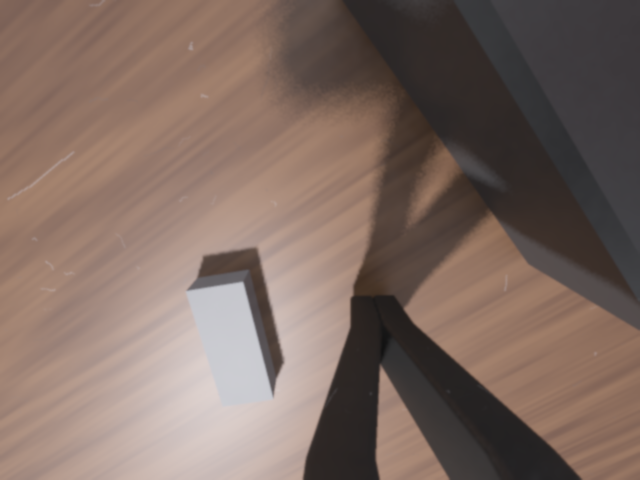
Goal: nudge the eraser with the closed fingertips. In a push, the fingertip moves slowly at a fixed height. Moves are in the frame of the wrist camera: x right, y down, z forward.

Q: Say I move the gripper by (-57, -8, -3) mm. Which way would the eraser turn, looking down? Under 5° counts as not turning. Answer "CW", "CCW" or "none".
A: CCW

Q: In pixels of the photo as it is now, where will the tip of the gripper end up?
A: (225, 296)

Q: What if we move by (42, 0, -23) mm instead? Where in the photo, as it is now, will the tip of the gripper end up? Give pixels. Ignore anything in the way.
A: (513, 332)
